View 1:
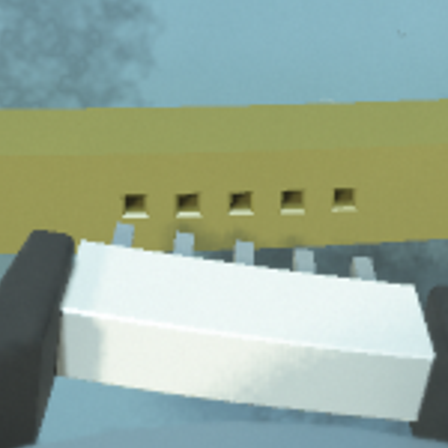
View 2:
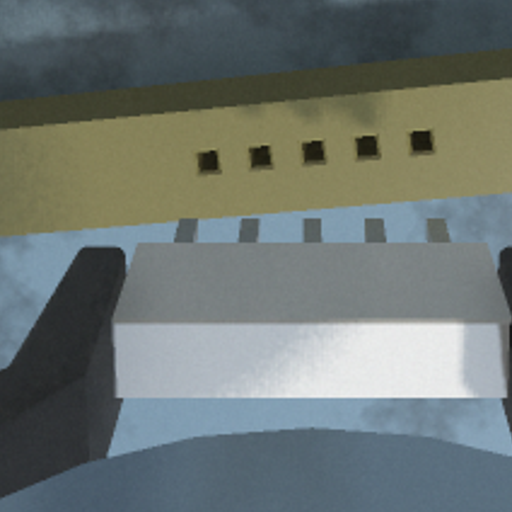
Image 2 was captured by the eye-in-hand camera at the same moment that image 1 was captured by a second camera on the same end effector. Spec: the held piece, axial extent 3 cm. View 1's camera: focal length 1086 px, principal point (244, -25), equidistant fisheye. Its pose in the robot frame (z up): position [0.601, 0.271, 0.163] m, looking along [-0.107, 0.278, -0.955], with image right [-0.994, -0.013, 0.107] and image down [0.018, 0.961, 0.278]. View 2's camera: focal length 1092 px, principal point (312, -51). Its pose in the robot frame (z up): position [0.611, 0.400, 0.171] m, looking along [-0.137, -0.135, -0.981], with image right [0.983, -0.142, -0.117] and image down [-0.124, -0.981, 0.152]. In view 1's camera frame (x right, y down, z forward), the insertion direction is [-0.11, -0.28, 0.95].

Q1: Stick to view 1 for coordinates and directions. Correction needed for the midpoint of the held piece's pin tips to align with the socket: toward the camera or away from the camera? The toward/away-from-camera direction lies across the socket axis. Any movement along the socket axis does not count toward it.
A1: away

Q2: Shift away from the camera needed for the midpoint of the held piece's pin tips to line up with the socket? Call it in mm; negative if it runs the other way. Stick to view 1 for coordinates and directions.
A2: +3.7

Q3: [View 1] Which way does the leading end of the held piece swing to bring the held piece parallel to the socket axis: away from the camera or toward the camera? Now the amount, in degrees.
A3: toward, 5°

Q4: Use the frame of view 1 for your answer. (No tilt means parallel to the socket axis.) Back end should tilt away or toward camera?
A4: away

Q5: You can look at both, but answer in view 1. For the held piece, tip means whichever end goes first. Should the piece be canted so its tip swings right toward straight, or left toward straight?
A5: Left

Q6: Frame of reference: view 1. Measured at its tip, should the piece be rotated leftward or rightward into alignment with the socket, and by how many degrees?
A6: Leftward, 5°

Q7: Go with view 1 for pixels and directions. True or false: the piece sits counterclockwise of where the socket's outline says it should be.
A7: False.

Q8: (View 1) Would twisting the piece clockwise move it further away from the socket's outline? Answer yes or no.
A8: Yes
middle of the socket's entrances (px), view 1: (241, 203)
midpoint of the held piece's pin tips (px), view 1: (243, 249)
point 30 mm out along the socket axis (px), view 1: (265, 313)
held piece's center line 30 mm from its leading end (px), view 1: (243, 370)
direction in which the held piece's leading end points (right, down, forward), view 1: [0.00, -0.21, 0.98]
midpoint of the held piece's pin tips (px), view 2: (312, 226)
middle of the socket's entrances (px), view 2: (312, 152)
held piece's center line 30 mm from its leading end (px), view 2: (312, 359)
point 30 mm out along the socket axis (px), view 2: (283, 235)
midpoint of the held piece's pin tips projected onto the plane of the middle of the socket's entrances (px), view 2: (327, 173)
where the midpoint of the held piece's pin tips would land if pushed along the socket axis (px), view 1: (229, 183)

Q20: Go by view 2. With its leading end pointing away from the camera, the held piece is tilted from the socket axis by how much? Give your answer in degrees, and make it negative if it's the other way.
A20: -1

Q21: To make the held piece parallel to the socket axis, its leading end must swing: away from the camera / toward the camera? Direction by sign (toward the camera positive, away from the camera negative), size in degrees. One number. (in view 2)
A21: -1
